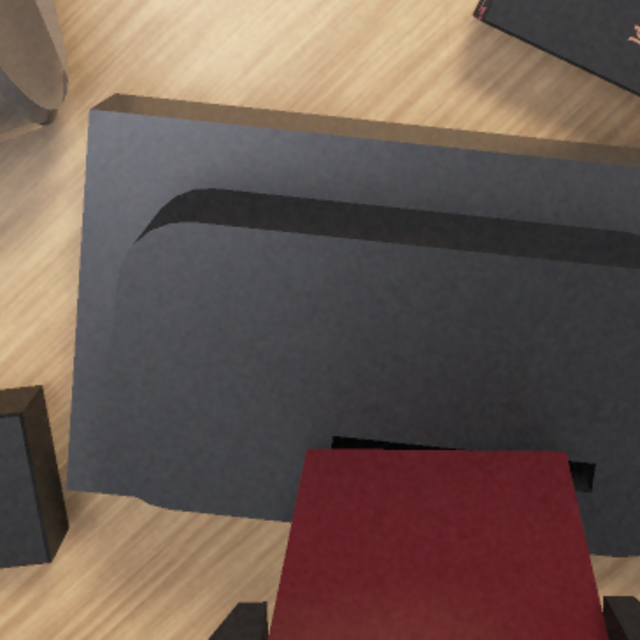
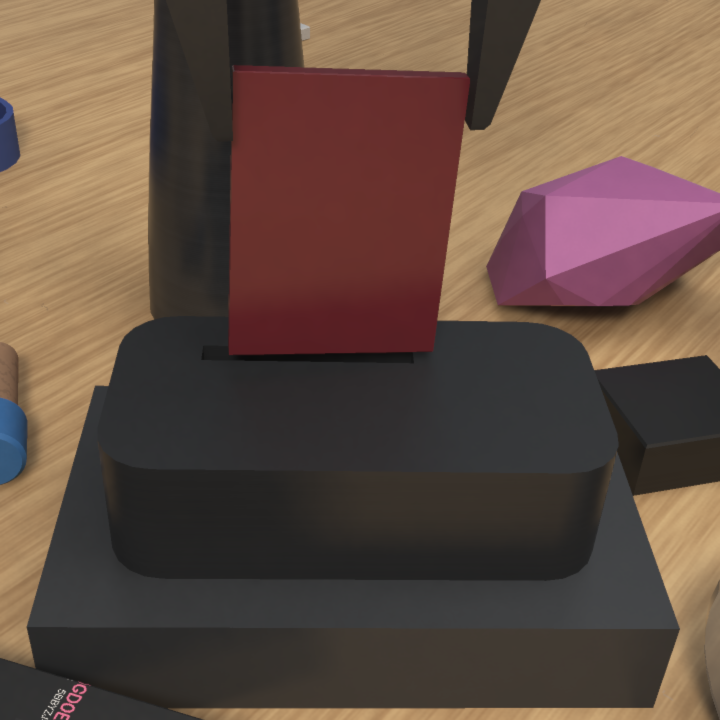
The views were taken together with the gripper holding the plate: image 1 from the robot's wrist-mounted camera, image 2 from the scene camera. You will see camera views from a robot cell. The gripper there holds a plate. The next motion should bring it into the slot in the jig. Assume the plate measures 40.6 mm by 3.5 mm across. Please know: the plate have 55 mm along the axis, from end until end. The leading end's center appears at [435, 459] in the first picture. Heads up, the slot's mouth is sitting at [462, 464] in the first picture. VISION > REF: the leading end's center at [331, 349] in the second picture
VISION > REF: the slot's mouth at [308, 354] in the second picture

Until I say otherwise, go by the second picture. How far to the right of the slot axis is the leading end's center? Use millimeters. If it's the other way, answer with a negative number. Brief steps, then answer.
Leading end at [331, 349], slot at [308, 354]
Gap along the axis ≈ 2.2 mm
Pushed straight in, it lands at [331, 358]
Its miss has a component of 23.1 px to the right
Scale that way ≈ 5.0 px/mm
Offset = 23.1 / 5.0 = 4.6 mm
Answer: 4.6
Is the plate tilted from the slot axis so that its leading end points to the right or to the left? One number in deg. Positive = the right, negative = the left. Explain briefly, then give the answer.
Leading end at [331, 349]
50 mm back along its center line: [350, 102]
If it were straight, that would be at [339, 109]
The difference has a component of 11.0 px to the right
At about 5.83 px/mm, that's 11.0 / 5.83 = 1.9 mm
Its back end leans asin(1.9 / 50) = 2° that way, so its leading end points to the left
Answer: -2
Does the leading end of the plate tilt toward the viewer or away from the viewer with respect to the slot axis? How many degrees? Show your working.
If it were straight, the plate would be seen about 55° from end-on
It's seen about 59° from end-on
Its back end leans 59 - 55 = 4° away from the viewer, so its leading end points toward the viewer
Answer: toward, 4 deg
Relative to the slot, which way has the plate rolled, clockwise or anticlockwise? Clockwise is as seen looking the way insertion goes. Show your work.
Across its leading end, its midline runs from [228, 351] to [431, 347]
Matched to the slot, that would run from [228, 344] to [433, 354]
So it's rolled about 7° anticlockwise
Answer: anticlockwise
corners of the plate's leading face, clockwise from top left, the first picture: [306, 448], [565, 450], [565, 471], [307, 468]
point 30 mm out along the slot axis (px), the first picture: [478, 552]
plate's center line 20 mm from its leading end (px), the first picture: [436, 523]
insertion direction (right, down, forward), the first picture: [0.03, -0.21, 0.98]
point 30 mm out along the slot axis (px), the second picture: [310, 221]
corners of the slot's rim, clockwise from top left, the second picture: [203, 345], [412, 348], [414, 363], [201, 360]
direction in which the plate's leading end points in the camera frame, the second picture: [-0.08, 0.84, 0.53]
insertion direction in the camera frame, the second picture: [-0.04, 0.81, 0.59]
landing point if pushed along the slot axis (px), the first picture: [434, 454]
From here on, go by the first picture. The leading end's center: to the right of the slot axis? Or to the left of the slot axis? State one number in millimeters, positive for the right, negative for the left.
-4.1
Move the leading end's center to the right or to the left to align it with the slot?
right
